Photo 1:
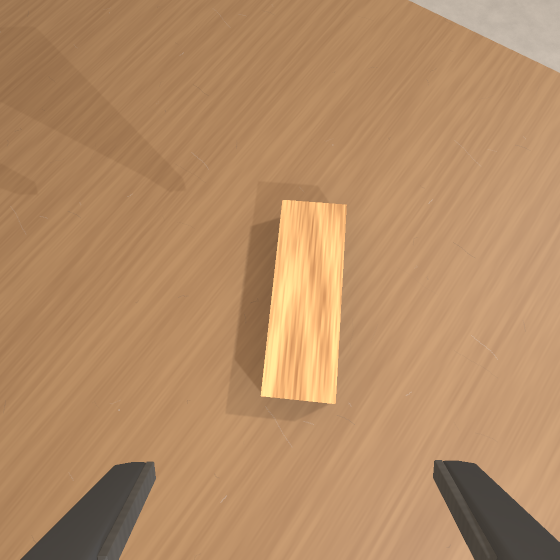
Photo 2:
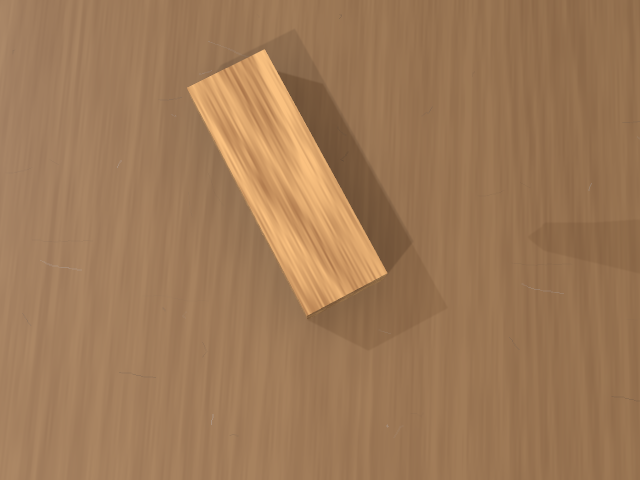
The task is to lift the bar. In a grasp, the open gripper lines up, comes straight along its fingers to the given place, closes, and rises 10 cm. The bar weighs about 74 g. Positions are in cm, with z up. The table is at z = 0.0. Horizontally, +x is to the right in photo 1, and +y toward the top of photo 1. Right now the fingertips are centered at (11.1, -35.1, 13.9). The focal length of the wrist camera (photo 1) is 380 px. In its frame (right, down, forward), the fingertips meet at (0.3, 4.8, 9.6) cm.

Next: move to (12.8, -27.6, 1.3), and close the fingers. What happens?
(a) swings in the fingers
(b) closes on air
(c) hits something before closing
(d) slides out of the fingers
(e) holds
e

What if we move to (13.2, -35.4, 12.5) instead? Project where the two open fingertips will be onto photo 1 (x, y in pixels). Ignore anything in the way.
(242, 471) and (490, 470)

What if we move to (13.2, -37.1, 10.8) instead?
(247, 521) and (472, 521)

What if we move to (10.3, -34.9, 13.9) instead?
(122, 460) and (396, 459)

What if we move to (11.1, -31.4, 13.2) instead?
(173, 330) and (408, 326)

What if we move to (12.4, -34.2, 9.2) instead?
(232, 420) and (419, 419)
